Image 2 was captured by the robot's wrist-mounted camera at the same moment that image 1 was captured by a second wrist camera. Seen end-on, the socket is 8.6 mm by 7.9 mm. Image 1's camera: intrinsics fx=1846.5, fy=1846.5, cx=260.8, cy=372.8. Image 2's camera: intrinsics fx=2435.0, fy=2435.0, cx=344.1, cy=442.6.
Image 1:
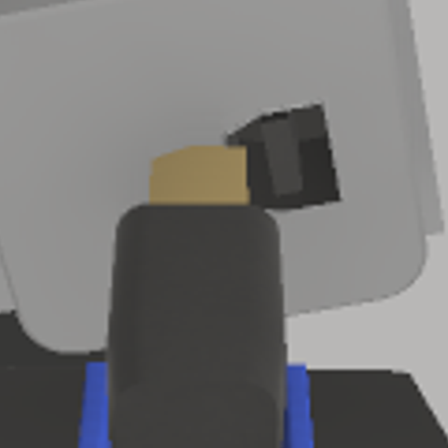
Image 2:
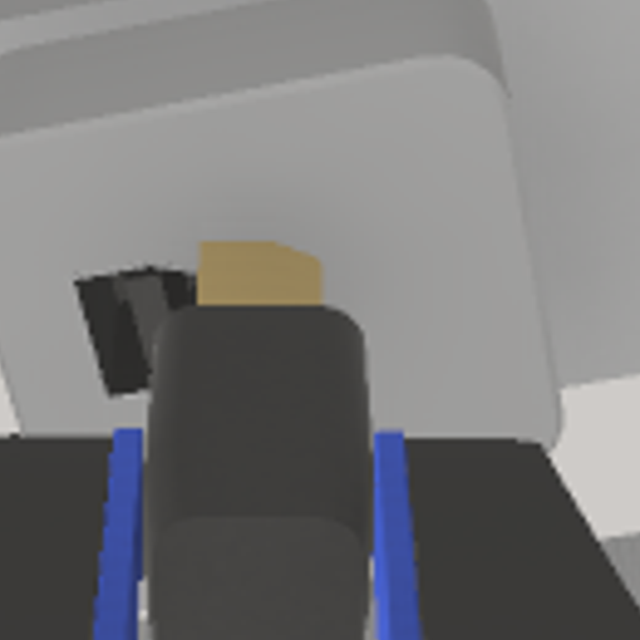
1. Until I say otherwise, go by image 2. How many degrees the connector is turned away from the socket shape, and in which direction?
12° clockwise
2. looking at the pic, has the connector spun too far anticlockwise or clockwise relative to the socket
clockwise
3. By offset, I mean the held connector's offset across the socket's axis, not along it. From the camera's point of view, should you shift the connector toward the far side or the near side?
The far side
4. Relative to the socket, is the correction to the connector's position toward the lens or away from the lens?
Away from the lens
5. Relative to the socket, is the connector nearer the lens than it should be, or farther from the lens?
Nearer
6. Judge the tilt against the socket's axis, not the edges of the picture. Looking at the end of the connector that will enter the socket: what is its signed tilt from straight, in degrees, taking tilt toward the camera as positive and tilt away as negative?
-2°
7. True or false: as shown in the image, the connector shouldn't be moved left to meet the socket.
False
